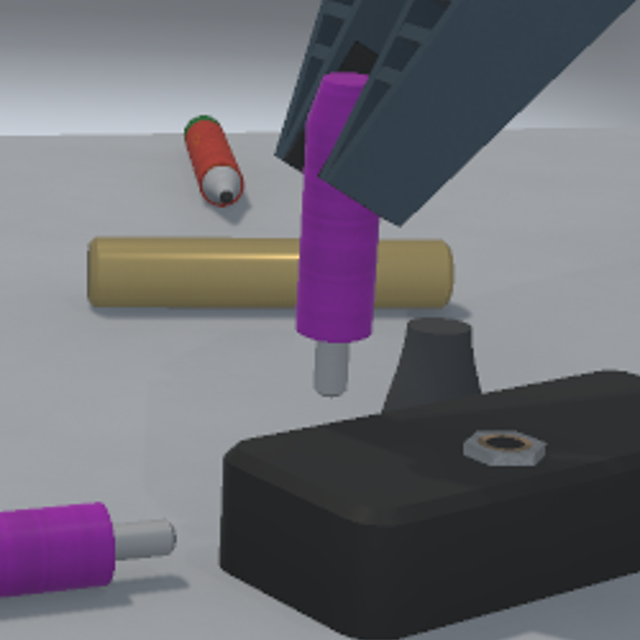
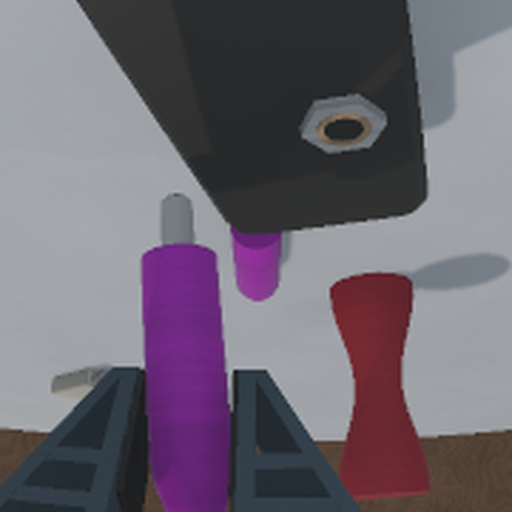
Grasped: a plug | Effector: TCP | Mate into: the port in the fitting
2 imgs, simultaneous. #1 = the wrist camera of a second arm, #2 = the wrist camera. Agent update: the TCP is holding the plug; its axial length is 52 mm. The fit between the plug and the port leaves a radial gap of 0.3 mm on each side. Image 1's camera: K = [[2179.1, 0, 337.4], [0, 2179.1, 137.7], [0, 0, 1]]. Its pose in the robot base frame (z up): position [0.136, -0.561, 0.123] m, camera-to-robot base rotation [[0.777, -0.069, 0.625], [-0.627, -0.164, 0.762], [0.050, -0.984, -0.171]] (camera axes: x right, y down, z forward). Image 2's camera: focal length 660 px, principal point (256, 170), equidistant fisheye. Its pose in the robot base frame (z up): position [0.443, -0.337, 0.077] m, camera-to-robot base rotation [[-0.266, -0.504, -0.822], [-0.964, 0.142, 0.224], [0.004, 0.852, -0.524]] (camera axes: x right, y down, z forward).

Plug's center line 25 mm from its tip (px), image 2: (183, 341)
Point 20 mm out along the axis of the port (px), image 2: (354, 253)
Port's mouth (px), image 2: (343, 130)
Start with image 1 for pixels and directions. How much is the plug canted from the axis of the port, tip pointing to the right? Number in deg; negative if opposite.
-1
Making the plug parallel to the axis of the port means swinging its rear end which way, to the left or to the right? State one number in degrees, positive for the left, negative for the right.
+1
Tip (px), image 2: (176, 199)
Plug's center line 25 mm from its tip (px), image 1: (338, 246)
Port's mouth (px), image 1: (505, 443)
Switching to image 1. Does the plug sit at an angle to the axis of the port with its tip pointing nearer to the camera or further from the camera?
Further
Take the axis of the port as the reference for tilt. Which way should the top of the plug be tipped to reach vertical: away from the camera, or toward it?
away
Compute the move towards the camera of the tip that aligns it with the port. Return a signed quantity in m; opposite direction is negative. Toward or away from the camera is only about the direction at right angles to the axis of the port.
+0.0158
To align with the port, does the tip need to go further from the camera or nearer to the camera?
Nearer
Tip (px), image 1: (329, 392)
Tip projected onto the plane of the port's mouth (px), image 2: (176, 191)
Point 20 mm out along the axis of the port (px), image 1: (513, 317)
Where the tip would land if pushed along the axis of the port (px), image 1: (329, 402)
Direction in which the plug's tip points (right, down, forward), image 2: [-0.10, -0.86, 0.49]
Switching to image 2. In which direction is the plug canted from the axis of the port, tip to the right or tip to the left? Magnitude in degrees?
5° left
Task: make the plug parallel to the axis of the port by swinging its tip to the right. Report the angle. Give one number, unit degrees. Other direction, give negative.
+5
